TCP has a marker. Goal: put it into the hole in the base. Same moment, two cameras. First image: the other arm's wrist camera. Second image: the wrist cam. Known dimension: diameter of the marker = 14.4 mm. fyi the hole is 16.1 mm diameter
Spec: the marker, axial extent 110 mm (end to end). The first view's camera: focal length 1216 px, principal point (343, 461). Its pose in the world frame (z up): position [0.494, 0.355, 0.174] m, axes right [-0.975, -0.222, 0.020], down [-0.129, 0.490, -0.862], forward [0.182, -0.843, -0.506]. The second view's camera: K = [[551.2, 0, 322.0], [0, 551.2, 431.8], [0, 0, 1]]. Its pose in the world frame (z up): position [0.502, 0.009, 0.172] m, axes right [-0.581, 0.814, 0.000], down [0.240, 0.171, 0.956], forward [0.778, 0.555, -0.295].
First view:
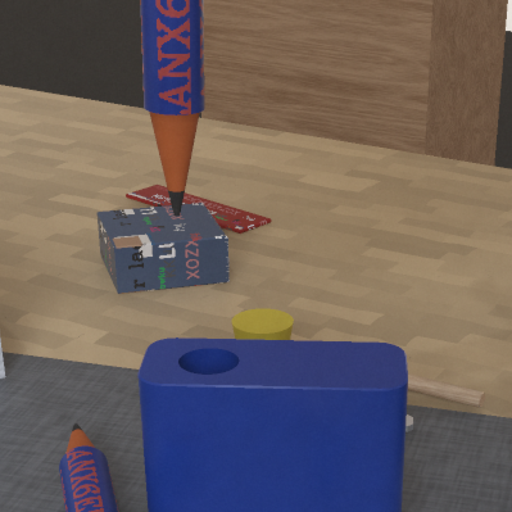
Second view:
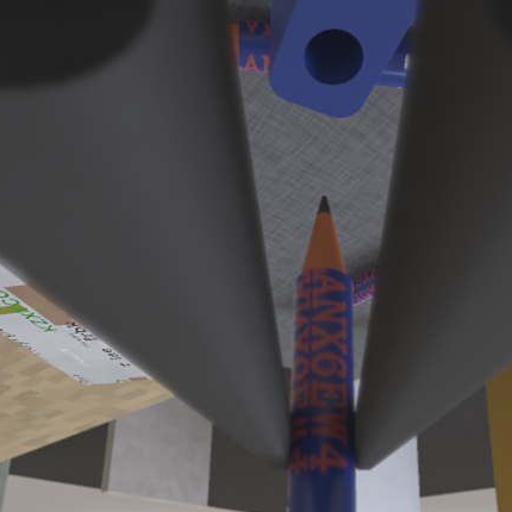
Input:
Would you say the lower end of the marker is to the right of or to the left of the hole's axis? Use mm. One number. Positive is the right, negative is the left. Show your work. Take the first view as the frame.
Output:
Leading end at (176, 215), hole at (208, 361)
Gap along the axis ≈ 40.1 mm
Pushed straight in, it lands at (184, 360)
Its miss has a component of 24.4 px to the left
Scale that way ≈ 3.78 px/mm
Offset = 24.4 / 3.78 = 6.5 mm
=> -6.5

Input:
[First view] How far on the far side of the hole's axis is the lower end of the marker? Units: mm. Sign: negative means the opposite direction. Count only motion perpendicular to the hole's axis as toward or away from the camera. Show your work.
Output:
The first view: leading end at (176, 215), hole at (208, 361)
The second view: leading end at (324, 197), hole at (333, 58)
Let g be the gap along the axis, d the offset away from the first view's camera, and s the offset to the right in the first view
s ≈ -6.4 mm
In the first view it looks 36.5 mm out along the axis: 0.9 g + 0.43 d = 36.5
In the second view it looks -2.7 mm across the axis (right is positive): -0.96 d + 0.29 s = -2.7
Solving: g = 40.1 mm, d = 0.9 mm
=> 0.9

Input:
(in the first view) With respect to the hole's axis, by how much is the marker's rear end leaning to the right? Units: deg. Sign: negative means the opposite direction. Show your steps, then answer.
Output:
Leading end at (176, 215)
50 mm back along its center line: (172, 3)
If it were straight, that would be at (166, 4)
The difference has a component of 6.1 px to the right
At about 4.4 px/mm, that's 6.1 / 4.4 = 1.4 mm
Its rear end leans asin(1.4 / 50) = 2° that way, so its leading end points to the left
=> 2

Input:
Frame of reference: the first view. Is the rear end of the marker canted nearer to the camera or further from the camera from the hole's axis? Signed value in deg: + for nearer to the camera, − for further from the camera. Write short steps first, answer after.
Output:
Leading end at (176, 215)
50 mm back along its center line: (172, 3)
If it were straight, that would be at (166, 4)
The difference has a component of 0.6 px further from the camera
At about 0.8 px/mm, that's 0.6 / 0.8 = 0.7 mm
Its rear end leans asin(0.7 / 50) = 1° that way, so its leading end points nearer to the camera
=> -1
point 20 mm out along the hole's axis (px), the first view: (206, 291)
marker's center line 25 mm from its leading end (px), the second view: (323, 280)
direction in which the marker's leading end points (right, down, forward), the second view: [0.01, -0.95, 0.32]
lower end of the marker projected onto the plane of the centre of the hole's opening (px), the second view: (324, 78)

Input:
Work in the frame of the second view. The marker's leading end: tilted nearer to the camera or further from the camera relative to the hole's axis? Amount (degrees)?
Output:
further, 2 degrees

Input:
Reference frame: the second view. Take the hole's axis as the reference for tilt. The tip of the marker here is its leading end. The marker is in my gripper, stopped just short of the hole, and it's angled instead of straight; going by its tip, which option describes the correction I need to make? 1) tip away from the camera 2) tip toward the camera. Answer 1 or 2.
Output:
2
